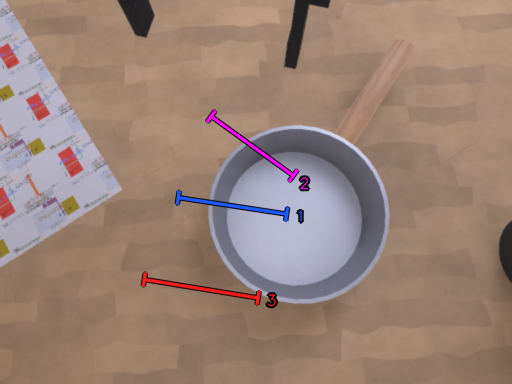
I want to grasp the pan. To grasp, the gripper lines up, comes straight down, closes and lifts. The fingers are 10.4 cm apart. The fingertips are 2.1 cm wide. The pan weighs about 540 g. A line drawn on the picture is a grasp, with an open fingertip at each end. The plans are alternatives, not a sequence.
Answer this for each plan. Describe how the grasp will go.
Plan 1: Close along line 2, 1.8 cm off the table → It swings in the fingers, since they grip too far from its center of mass.
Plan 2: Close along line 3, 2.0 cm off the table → A finger hits the pan on the way in.
